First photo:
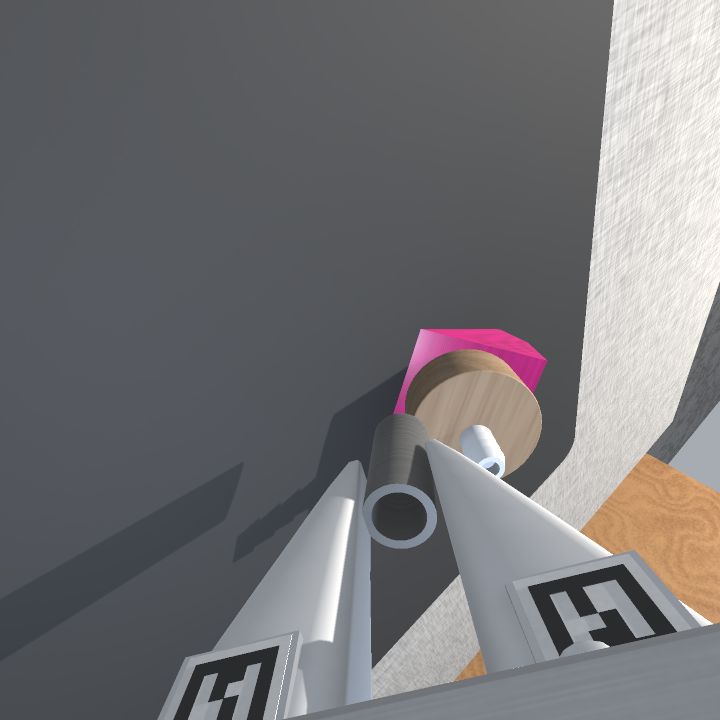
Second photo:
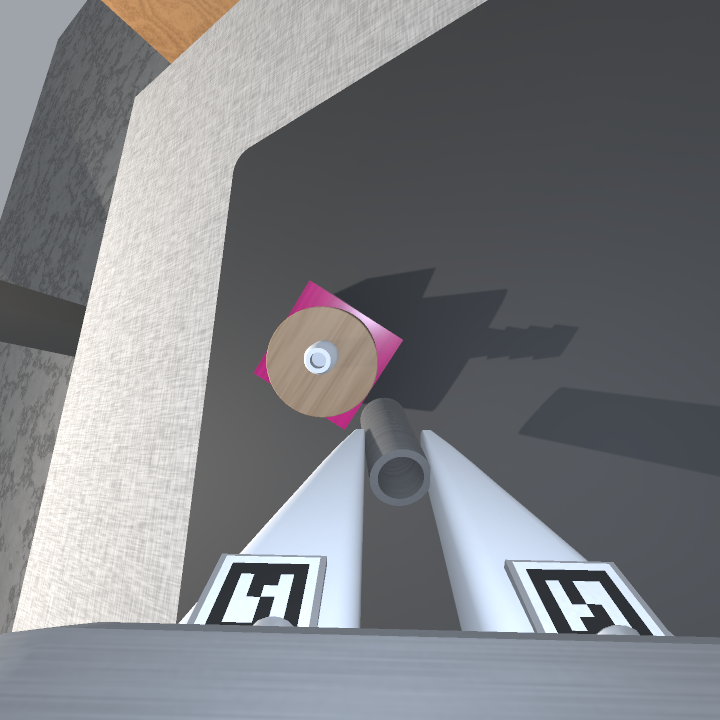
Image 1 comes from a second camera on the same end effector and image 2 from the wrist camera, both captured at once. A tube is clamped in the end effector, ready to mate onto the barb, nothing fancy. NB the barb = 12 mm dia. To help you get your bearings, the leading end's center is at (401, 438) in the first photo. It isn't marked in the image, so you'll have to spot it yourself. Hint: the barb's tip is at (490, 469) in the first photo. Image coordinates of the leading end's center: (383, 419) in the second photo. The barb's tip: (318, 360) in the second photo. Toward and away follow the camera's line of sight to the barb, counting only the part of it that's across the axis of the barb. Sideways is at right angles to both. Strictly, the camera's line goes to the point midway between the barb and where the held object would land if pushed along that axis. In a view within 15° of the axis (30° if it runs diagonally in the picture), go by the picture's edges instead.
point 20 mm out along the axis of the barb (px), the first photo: (510, 511)
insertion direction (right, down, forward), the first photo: [-0.02, -0.36, 0.93]
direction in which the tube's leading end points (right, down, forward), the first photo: [0.10, -0.28, 0.96]
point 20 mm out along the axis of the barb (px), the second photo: (309, 368)
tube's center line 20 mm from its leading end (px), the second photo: (390, 444)
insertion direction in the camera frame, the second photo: [0.02, -0.11, 0.99]
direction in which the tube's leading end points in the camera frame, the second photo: [-0.06, -0.23, 0.97]
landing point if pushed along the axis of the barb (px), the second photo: (383, 417)
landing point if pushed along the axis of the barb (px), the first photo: (400, 434)
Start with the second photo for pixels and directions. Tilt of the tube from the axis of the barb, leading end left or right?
left
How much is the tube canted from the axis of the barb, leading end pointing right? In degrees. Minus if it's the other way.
-5
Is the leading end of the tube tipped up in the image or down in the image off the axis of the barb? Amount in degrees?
7° up
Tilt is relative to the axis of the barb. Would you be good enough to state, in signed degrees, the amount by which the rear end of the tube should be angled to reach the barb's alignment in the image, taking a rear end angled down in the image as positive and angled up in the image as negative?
-7°
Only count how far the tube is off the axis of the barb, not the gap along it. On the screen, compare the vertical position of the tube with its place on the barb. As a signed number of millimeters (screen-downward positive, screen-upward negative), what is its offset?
+21 mm
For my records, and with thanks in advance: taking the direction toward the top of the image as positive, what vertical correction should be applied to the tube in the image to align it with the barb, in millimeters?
+21 mm
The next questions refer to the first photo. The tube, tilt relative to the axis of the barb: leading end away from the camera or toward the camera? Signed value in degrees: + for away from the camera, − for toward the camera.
7
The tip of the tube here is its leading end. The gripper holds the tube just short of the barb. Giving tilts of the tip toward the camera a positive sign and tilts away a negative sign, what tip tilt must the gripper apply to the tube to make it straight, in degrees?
+7°
